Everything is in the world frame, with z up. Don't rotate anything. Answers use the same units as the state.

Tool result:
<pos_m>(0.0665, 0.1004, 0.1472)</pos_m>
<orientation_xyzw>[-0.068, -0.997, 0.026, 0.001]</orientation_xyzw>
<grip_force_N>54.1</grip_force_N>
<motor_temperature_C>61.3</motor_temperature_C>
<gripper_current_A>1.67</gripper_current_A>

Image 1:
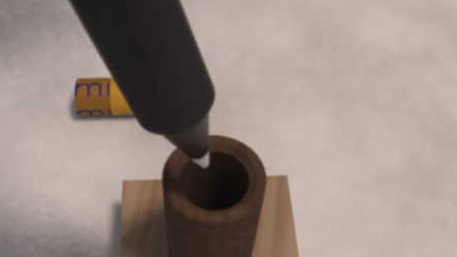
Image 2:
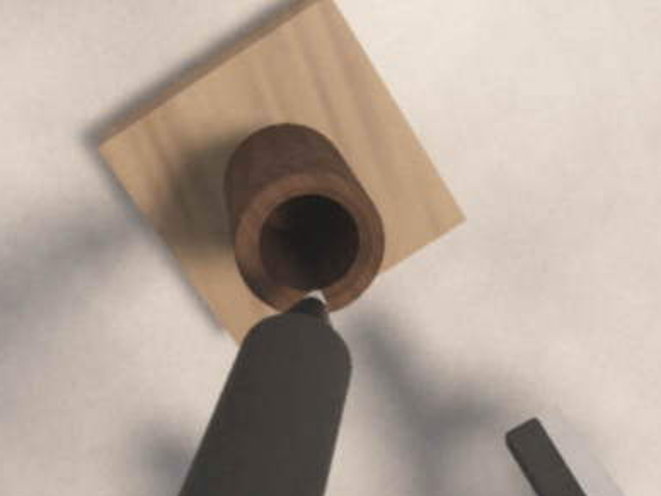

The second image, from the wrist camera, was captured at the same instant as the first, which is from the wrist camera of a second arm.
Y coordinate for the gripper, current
0.1004 m
